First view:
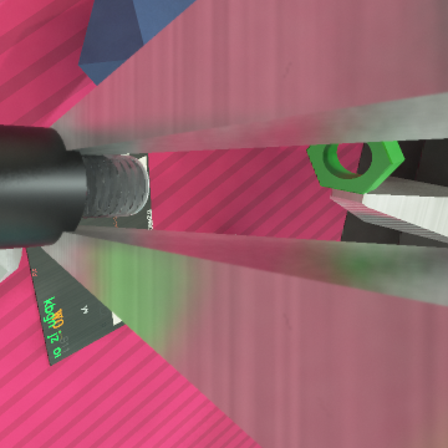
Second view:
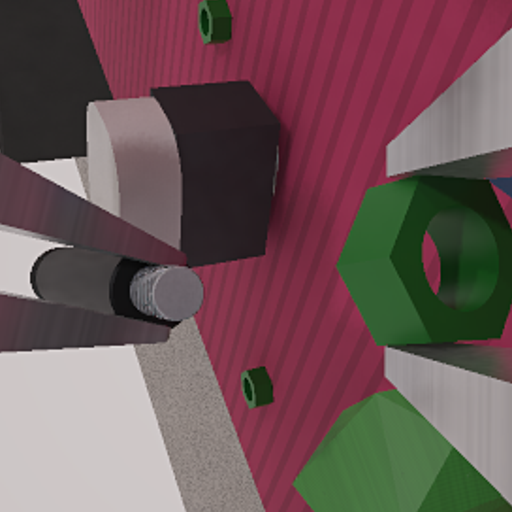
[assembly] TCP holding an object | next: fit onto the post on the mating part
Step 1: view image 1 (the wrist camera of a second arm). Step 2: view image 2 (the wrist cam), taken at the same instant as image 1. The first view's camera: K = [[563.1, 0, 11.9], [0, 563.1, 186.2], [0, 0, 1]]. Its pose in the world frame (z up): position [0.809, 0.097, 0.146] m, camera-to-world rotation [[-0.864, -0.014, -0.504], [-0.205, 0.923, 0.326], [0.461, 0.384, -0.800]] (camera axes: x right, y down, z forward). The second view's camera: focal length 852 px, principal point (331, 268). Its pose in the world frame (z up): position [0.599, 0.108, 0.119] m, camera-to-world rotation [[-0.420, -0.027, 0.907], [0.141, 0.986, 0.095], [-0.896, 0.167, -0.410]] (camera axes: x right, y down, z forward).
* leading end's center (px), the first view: (346, 156)
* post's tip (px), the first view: (128, 185)
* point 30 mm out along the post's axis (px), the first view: (242, 184)
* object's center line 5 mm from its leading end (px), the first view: (354, 154)
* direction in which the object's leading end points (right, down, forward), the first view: [-0.76, 0.16, -0.63]
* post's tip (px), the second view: (179, 293)
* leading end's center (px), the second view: (404, 267)
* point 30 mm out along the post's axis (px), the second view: (243, 302)
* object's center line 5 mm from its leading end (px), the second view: (437, 262)
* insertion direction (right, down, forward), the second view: [-0.47, -0.02, 0.88]
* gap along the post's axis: 70.1 mm
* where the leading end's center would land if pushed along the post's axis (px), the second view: (189, 260)
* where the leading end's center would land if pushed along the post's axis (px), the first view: (126, 148)
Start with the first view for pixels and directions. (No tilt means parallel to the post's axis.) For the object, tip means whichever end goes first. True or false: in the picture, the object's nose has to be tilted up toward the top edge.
True
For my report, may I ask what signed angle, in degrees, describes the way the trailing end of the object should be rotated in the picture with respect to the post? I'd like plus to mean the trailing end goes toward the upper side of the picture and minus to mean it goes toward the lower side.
-8°
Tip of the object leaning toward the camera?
Yes
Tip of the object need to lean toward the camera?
No
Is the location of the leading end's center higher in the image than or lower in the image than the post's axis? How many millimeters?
higher, 6.1 mm
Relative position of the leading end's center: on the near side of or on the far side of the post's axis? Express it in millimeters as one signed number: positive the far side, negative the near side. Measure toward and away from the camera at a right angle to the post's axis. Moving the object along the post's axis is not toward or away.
0.7
